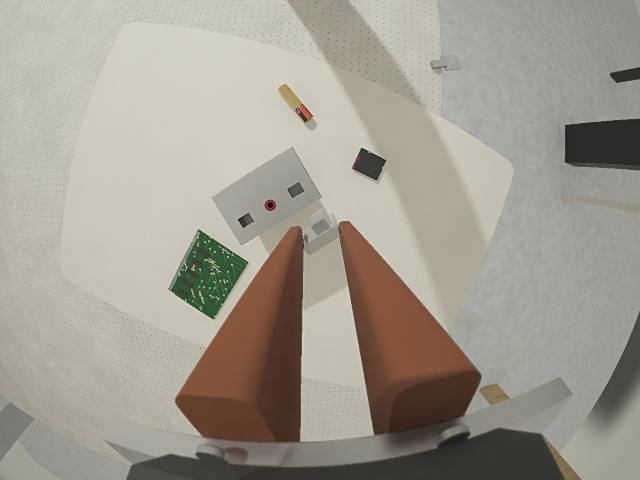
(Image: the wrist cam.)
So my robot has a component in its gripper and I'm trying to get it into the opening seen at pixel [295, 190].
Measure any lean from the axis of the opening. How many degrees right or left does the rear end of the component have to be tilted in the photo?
3° right.
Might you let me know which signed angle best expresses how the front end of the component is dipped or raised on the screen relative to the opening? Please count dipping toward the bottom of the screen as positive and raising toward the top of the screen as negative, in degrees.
-11°
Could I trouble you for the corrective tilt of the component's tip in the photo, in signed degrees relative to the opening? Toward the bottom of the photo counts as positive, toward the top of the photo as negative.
+11°
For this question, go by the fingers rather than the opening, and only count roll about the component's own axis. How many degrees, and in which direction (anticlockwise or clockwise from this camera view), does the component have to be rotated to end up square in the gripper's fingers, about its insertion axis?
28°, clockwise
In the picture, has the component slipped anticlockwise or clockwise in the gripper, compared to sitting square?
anticlockwise
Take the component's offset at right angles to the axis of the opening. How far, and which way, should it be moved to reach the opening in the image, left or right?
14.1 mm left
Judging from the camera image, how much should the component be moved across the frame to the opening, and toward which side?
14.1 mm toward the left
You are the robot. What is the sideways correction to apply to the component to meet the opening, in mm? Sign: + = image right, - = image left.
-14.1 mm
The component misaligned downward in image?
Yes
